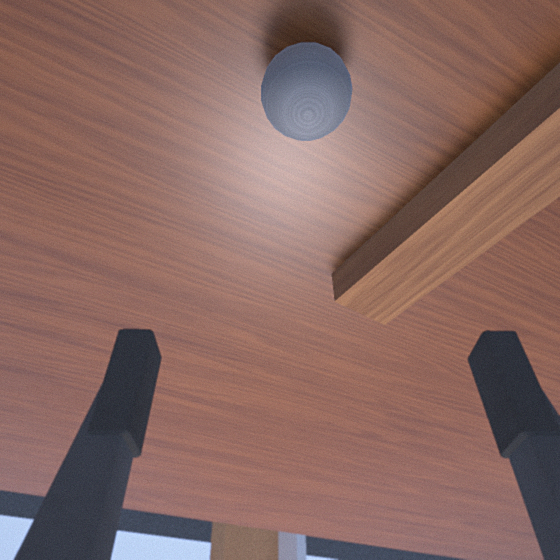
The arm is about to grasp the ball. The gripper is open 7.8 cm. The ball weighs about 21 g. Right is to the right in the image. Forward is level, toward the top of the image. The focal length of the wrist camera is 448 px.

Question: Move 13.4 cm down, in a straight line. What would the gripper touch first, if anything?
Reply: Nothing

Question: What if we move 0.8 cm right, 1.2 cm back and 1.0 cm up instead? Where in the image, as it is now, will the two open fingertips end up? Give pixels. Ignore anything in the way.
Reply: [193, 404] and [503, 405]

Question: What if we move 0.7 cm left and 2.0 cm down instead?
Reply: [144, 283] and [424, 285]

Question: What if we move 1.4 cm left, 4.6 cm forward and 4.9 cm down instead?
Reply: [103, 72] and [416, 75]

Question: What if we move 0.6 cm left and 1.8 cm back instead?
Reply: [150, 382] and [432, 383]
